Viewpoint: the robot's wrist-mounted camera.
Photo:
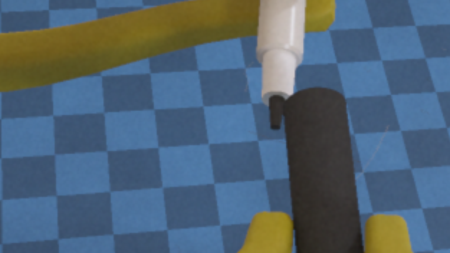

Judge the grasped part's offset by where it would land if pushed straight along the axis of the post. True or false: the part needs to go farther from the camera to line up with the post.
True

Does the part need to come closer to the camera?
No.

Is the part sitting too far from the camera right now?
No

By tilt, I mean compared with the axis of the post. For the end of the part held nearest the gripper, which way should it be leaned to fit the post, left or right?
left

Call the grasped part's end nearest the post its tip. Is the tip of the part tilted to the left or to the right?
The tip is tilted to the left.

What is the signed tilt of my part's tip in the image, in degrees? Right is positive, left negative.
-7°

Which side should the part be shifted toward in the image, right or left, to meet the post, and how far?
Left, 6.7 mm

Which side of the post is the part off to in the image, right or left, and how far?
Right, 6.7 mm

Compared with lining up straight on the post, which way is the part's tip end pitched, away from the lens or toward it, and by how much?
Toward the lens, 2°

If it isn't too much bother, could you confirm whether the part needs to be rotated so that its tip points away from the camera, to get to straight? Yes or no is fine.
Yes
